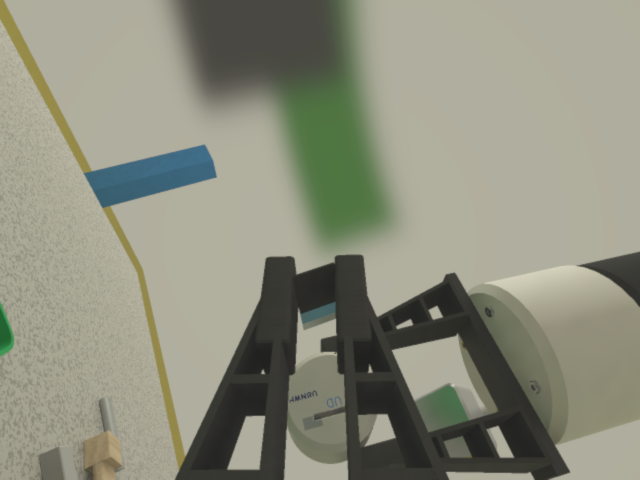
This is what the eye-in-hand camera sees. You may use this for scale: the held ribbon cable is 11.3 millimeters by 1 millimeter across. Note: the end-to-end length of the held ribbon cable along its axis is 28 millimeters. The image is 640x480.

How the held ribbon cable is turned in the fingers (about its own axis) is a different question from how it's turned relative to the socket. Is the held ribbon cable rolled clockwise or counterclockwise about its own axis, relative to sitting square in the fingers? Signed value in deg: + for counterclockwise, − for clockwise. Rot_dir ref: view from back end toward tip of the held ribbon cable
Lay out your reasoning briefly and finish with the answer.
Across its tip, its midline runs from (303, 329) to (337, 316)
Square in the fingers, that would run from (302, 323) to (338, 322)
So it's rolled about 20° counterclockwise
So: 20

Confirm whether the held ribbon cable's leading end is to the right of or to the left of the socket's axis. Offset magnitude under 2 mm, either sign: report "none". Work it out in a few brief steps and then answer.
Tip at (320, 322), socket at (329, 413)
Gap along the axis ≈ 46.4 mm
Pushed straight in, it lands at (322, 375)
Its miss has a component of 6.3 px left
Scale that way ≈ 2.54 px/mm
Offset = 6.3 / 2.54 = 2.5 mm
So: Left

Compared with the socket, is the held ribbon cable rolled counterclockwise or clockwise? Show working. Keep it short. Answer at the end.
Across its tip, its midline runs from (303, 329) to (337, 316)
Matched to the socket, that would run from (302, 327) to (337, 318)
So it's rolled about 6° counterclockwise
So: Counterclockwise

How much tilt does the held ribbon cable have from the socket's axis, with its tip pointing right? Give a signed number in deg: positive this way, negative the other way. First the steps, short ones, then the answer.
Tip at (320, 322)
20 mm back along its center line: (315, 287)
If it were straight, that would be at (319, 288)
The difference has a component of 3.5 px left
At about 3.7 px/mm, that's 3.5 / 3.7 = 0.9 mm
Its back end leans asin(0.9 / 20) = 3° that way, so its tip points right
So: 3

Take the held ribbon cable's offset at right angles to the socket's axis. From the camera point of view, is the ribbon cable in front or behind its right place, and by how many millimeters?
Behind, 14.3 mm

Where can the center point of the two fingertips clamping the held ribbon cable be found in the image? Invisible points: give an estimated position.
(315, 275)

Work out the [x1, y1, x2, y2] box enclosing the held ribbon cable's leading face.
[302, 315, 337, 330]

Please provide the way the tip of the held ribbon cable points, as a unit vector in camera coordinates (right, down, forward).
[0.07, 0.65, 0.76]

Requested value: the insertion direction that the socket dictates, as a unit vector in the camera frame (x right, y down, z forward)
[0.02, 0.63, 0.77]

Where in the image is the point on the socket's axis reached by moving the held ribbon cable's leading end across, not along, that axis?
(329, 368)

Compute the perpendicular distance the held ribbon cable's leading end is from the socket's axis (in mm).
14.6 mm
